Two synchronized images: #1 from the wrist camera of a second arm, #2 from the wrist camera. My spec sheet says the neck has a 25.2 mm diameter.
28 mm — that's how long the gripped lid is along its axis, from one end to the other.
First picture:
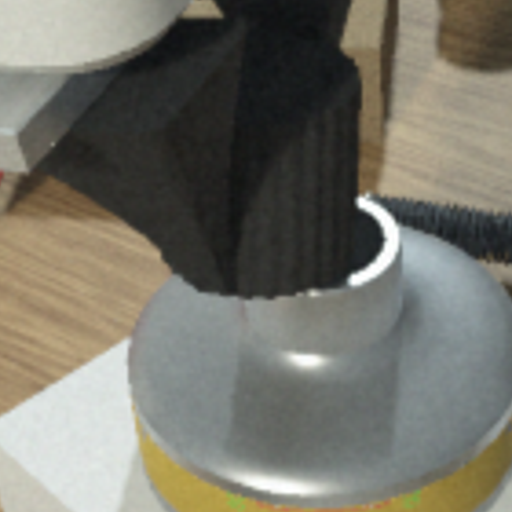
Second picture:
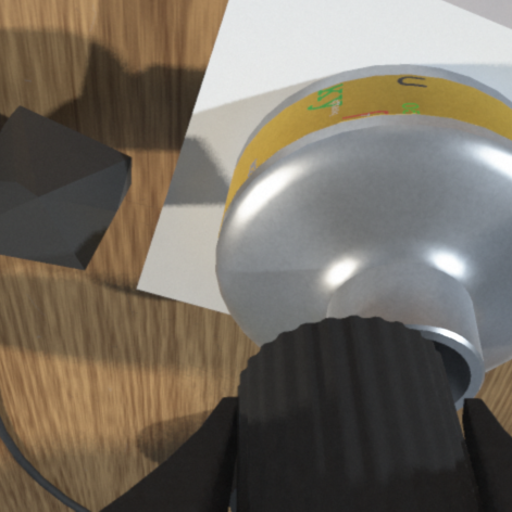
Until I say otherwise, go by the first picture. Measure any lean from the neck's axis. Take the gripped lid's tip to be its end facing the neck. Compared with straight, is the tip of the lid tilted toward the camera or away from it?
The tip is tilted 5.8° toward the camera.
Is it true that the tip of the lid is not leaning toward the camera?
No
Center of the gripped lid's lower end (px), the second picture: x=341, y=384
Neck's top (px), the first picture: x=320, y=239
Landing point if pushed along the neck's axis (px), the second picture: x=342, y=355
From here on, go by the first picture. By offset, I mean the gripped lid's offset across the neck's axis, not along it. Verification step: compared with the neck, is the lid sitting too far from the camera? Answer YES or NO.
NO
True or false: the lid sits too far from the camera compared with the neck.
False
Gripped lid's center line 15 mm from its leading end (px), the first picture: x=256, y=156
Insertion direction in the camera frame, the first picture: [0.09, 0.83, 0.54]
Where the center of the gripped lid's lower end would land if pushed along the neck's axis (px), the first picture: x=259, y=269
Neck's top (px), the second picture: x=404, y=380
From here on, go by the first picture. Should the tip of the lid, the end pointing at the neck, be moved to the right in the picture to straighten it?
Yes
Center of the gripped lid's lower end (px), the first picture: x=257, y=242
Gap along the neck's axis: 5.3 mm
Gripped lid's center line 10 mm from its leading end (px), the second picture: x=350, y=447
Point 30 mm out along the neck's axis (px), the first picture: x=312, y=79
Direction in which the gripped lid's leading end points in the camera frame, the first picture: [0.02, 0.89, 0.46]
